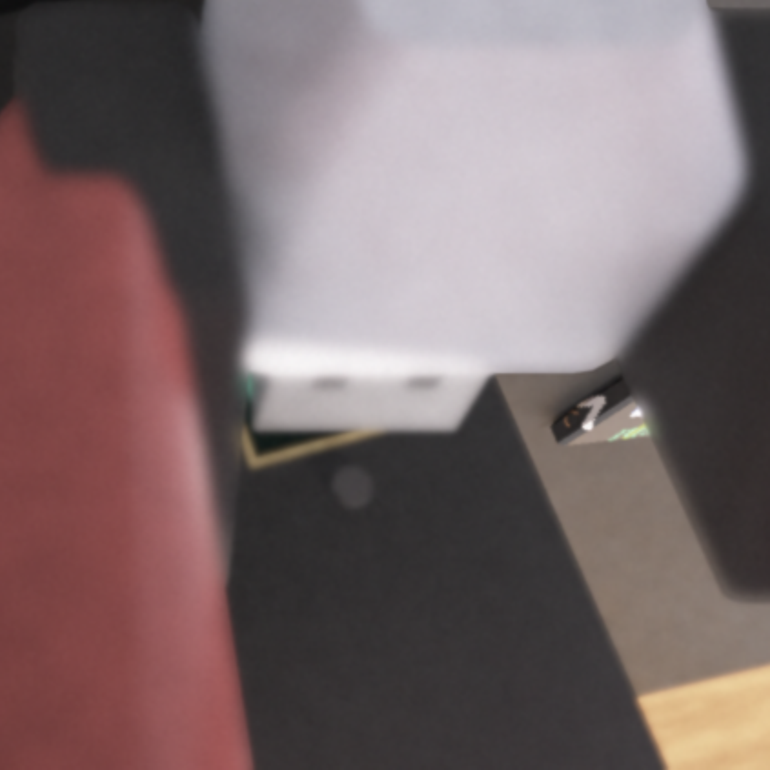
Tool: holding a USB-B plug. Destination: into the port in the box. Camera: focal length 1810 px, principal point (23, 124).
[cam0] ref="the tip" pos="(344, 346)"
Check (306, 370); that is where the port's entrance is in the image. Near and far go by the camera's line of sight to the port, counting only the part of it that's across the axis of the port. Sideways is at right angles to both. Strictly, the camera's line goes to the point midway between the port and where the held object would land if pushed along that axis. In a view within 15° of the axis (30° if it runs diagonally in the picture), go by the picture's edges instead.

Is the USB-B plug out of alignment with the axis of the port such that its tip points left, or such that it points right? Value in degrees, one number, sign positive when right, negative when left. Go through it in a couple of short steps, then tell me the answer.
Tip at (344, 346)
20 mm back along its center line: (446, 102)
If it were straight, that would be at (455, 101)
The difference has a component of 7.6 px left
At about 32.38 px/mm, that's 7.6 / 32.38 = 0.2 mm
Its back end leans asin(0.2 / 20) = 1° that way, so its tip points right
So: 1

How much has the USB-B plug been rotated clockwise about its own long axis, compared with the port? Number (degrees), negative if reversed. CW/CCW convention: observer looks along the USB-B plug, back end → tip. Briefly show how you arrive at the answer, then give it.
Across its tip, its midline runs from (247, 346) to (441, 346)
Matched to the port, that would run from (253, 371) to (434, 321)
So it's rolled about 16° clockwise
So: 16

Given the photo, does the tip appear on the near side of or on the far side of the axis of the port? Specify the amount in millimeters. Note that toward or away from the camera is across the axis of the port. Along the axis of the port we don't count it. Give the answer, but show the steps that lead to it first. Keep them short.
Tip at (344, 346), port at (306, 370)
Gap along the axis ≈ 21.7 mm
Pushed straight in, it lands at (271, 509)
Its miss has a component of 141.1 px to the near side
Scale that way ≈ 17.71 px/mm
Offset = 141.1 / 17.71 = 8.0 mm
So: 8.0 mm to the near side
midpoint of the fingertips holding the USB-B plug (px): (393, 144)
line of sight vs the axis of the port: 24°
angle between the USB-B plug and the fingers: 61°
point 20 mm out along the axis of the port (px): (376, 199)
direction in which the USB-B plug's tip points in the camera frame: [-0.01, 0.49, 0.87]
